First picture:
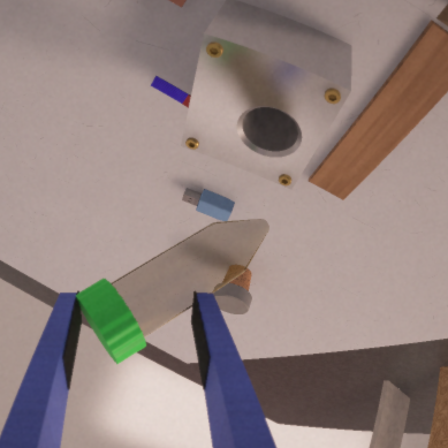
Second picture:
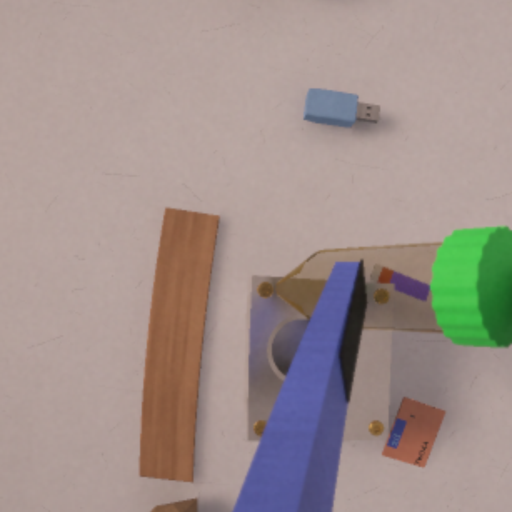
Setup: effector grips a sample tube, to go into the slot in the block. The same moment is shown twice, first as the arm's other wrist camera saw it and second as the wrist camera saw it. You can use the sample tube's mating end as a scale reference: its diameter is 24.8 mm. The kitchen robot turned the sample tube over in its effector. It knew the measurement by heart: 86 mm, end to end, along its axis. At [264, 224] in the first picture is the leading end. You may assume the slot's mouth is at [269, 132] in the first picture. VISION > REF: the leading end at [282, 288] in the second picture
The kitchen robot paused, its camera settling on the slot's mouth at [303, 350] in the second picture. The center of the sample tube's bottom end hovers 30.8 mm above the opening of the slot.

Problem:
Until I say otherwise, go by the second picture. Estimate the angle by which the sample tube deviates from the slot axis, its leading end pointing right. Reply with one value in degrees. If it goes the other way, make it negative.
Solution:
-34
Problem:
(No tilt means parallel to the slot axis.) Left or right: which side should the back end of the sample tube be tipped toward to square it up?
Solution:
Left
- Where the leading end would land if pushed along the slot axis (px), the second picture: [274, 288]
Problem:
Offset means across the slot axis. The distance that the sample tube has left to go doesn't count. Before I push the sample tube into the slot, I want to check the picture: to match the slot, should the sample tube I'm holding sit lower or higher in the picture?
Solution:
lower
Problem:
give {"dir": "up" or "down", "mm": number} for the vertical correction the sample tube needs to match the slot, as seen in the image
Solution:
{"dir": "down", "mm": 25.1}
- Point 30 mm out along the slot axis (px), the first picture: [255, 179]
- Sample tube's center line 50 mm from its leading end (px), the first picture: [173, 281]
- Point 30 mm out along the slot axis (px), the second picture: [314, 359]
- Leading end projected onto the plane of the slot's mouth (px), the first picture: [277, 176]
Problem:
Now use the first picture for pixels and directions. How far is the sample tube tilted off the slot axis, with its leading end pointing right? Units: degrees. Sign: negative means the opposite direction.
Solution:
34
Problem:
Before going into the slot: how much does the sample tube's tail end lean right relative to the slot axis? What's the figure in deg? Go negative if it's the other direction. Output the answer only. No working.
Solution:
-34
